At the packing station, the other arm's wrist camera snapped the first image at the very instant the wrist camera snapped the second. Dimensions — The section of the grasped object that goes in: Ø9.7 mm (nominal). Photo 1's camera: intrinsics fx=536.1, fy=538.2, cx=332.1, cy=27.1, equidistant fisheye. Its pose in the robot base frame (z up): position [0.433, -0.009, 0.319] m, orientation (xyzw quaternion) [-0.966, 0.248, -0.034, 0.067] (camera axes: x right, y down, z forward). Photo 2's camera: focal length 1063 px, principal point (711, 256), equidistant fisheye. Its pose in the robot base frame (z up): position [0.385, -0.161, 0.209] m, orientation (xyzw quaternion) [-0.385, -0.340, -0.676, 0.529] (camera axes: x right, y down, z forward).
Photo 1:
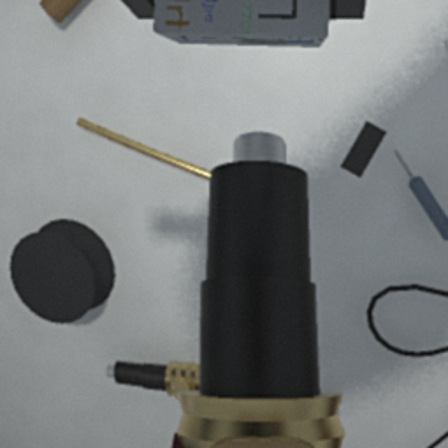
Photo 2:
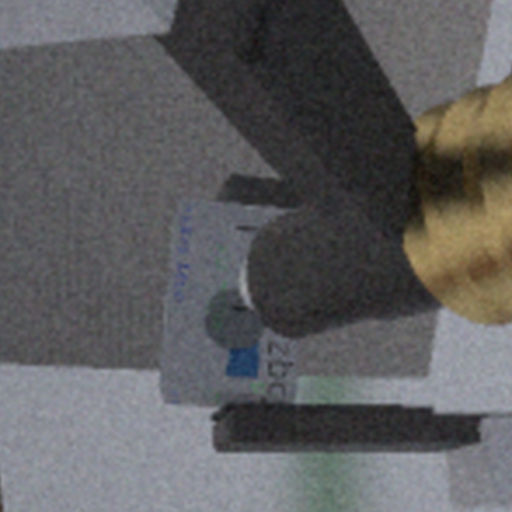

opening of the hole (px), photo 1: (265, 41)
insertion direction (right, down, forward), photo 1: [0.02, -0.99, 0.12]
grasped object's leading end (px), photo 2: (266, 285)
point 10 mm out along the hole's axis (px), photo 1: (263, 93)
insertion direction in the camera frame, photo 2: [-0.44, 0.31, 0.85]
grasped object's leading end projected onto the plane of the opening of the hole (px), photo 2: (260, 319)
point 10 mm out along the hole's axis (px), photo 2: (236, 302)
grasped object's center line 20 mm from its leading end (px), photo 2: (348, 256)
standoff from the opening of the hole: 18.8 mm
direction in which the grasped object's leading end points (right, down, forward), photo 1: [-0.04, -0.81, 0.59]
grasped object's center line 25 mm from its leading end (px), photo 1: (258, 277)
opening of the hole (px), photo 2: (235, 319)
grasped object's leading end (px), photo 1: (259, 142)
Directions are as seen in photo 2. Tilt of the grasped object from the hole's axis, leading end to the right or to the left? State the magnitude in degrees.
left, 29.7°
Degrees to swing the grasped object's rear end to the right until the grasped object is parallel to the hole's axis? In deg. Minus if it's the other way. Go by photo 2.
-29.7
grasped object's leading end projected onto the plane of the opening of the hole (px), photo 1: (262, 39)
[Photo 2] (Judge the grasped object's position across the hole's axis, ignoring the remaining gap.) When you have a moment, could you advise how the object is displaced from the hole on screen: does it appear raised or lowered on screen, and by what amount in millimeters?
Raised, 0.6 mm
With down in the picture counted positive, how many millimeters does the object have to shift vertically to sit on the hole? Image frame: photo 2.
0.6 mm
